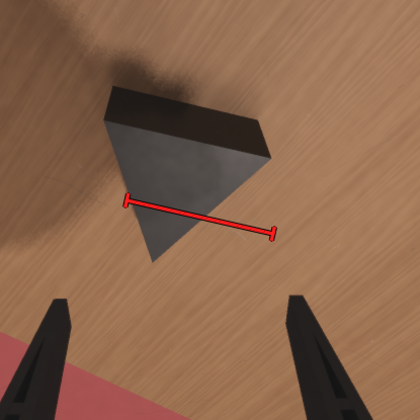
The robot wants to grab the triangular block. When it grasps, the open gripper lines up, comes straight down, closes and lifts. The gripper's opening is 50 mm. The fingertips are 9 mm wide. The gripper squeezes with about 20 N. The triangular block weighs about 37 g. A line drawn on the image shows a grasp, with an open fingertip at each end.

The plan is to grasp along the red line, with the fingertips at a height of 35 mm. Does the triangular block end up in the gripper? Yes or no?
No
